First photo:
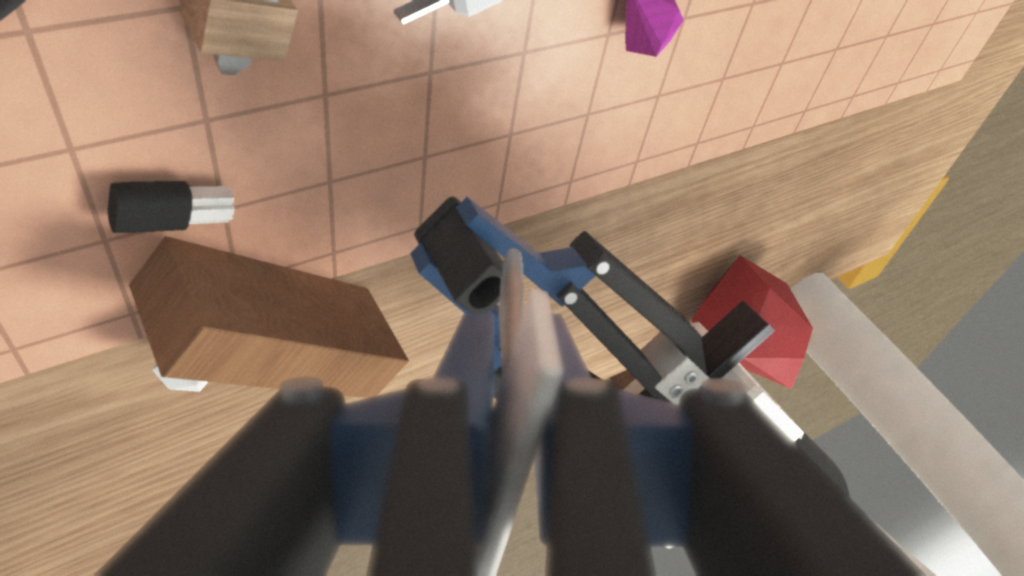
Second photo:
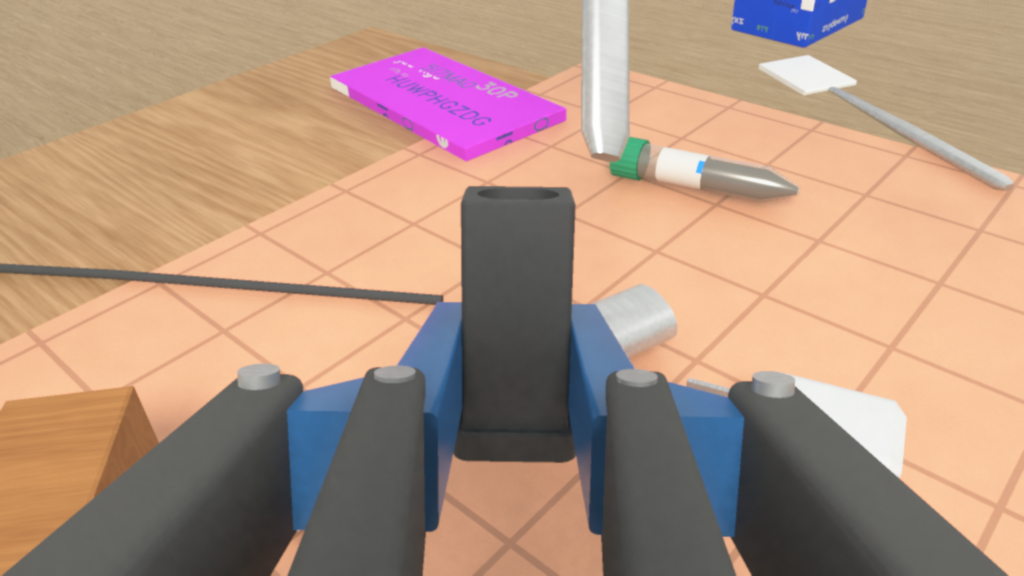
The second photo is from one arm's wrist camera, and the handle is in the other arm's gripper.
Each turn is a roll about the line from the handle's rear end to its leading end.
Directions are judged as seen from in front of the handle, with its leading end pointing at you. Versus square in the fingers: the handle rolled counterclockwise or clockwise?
Counterclockwise
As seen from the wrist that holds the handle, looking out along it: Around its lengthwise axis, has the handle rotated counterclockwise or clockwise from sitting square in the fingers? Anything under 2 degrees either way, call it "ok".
Clockwise
